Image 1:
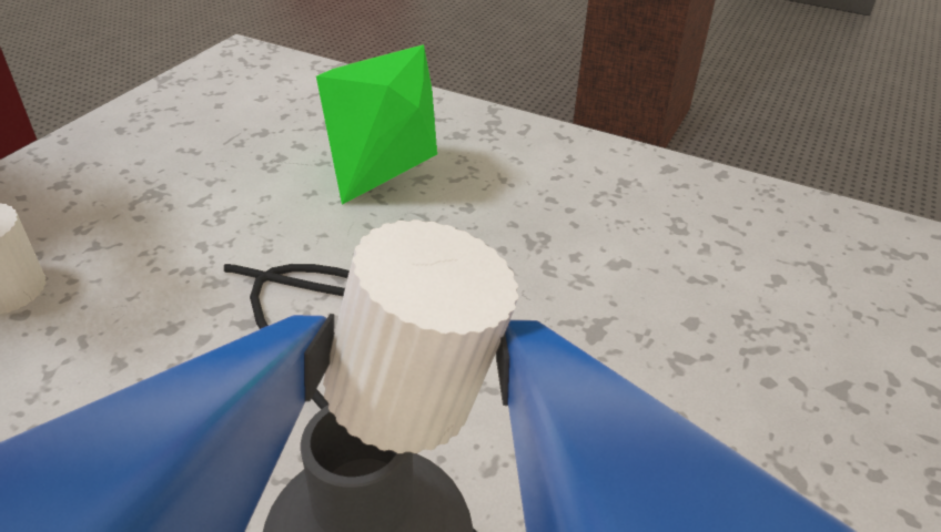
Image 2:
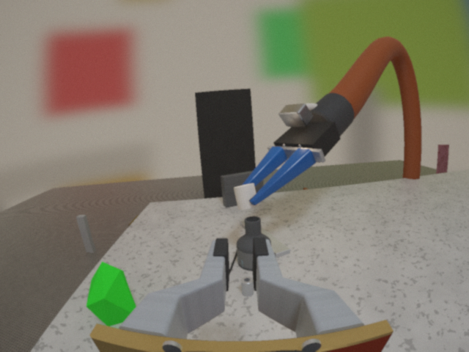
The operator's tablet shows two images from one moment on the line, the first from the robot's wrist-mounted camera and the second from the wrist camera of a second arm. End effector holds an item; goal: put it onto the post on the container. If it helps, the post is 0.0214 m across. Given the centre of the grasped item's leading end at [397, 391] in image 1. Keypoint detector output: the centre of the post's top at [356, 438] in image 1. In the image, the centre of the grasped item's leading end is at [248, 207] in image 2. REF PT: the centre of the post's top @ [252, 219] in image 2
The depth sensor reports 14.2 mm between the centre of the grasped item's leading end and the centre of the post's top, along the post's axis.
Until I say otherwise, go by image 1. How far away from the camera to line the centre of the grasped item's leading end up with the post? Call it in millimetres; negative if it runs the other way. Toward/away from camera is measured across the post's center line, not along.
1.6
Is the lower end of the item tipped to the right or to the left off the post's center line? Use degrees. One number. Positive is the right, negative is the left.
-15
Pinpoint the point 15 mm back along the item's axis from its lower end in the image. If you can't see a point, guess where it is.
[417, 334]
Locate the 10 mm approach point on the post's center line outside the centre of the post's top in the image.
[352, 404]
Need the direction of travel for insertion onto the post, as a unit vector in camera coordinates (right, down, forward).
[-0.02, 0.76, 0.65]
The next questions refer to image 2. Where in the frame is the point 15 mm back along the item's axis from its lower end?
[246, 196]
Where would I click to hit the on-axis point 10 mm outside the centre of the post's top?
[252, 211]
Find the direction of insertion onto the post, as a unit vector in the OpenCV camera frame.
[0.07, 0.98, 0.21]
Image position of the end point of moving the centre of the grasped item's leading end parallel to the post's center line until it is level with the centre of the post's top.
[249, 217]
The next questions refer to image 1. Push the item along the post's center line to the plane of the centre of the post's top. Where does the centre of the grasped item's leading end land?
[400, 439]
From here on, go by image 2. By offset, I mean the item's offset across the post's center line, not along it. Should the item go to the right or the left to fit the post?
It should go to the right.
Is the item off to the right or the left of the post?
It's off to the left.
